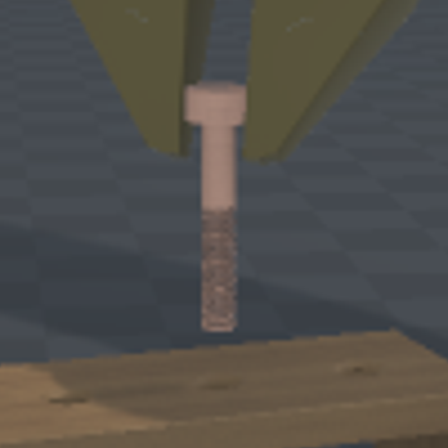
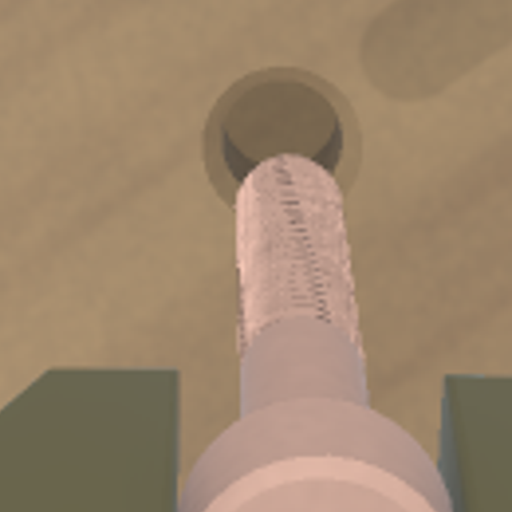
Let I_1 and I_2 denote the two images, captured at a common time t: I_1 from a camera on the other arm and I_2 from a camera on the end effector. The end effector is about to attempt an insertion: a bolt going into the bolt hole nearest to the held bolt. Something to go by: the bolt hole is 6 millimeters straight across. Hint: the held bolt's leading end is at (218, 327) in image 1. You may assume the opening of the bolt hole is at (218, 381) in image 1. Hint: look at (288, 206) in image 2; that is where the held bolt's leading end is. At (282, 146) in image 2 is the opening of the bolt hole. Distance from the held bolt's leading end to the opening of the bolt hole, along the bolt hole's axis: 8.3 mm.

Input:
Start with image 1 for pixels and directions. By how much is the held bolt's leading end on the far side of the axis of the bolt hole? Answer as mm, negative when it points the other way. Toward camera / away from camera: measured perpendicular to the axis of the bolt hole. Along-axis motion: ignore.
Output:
0
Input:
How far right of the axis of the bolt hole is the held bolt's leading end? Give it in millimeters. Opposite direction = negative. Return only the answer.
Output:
0
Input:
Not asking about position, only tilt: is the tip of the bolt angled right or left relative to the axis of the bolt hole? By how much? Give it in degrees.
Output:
0 degrees
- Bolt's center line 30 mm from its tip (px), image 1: (218, 125)
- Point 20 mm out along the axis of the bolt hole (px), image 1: (218, 250)
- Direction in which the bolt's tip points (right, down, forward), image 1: [-0.03, 0.97, 0.26]
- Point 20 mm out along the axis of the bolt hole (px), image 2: (295, 308)
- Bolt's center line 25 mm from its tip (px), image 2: (308, 458)
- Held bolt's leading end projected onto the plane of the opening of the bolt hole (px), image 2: (284, 146)
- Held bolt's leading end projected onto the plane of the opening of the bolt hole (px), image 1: (218, 381)
